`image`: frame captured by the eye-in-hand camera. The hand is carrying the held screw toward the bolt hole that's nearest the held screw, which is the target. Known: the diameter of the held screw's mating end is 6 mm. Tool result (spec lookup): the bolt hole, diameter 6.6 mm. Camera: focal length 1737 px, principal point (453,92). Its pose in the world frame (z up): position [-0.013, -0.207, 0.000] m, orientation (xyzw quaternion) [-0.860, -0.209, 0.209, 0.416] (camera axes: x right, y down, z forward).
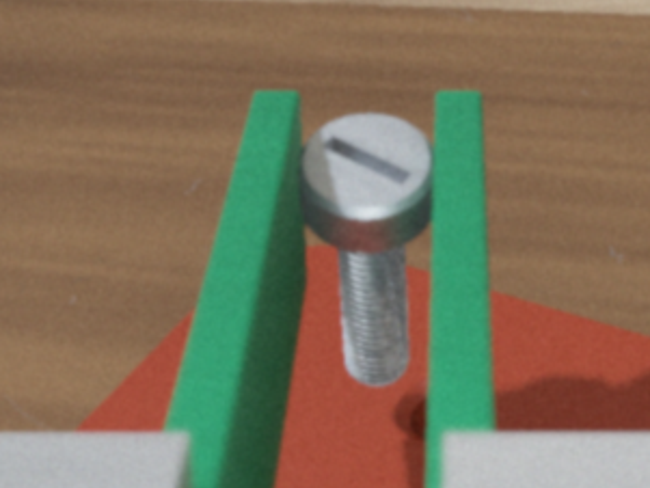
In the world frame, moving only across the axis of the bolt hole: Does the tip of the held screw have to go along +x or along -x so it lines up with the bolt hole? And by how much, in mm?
4 mm +x
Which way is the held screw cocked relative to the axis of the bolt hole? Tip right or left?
left
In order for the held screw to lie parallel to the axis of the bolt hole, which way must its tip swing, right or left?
right
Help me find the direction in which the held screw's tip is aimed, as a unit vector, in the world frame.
[-0.26, 0.06, -0.96]
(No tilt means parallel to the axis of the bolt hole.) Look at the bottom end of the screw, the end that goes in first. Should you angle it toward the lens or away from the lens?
toward
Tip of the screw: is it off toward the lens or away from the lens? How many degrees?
Away from the lens, 13°
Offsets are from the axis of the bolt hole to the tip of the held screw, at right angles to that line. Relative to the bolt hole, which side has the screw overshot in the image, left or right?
Left
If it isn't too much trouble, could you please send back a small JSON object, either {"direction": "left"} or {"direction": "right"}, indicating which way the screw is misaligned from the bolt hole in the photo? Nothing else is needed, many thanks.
{"direction": "left"}
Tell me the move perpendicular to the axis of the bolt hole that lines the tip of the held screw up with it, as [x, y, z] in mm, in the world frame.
[3.9, 2.6, 0.0]
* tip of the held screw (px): (377,361)
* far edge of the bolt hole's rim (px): (434,384)
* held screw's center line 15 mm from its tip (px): (372,260)
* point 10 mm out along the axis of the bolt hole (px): (420,330)
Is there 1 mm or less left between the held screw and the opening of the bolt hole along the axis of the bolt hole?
no
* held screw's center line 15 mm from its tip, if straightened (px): (341,239)
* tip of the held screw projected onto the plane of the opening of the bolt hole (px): (393,414)
